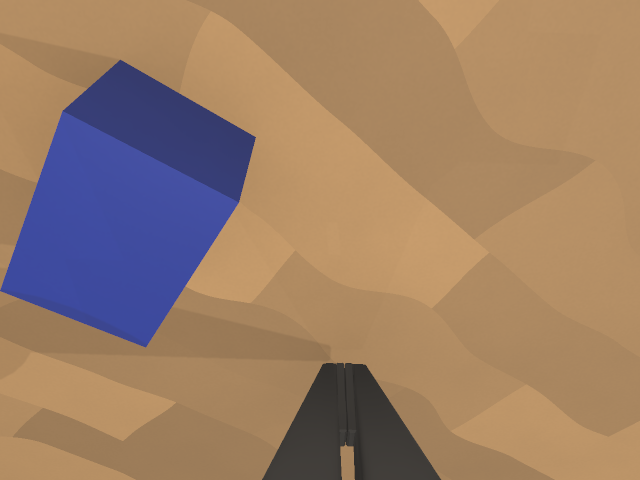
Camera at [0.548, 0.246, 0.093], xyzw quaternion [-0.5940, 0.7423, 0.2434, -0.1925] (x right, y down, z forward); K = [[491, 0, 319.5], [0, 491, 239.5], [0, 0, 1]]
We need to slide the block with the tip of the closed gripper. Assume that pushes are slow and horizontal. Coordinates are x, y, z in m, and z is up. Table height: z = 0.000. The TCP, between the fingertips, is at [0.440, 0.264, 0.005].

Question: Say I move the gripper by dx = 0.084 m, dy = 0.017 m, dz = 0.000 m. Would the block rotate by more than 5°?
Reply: Yes
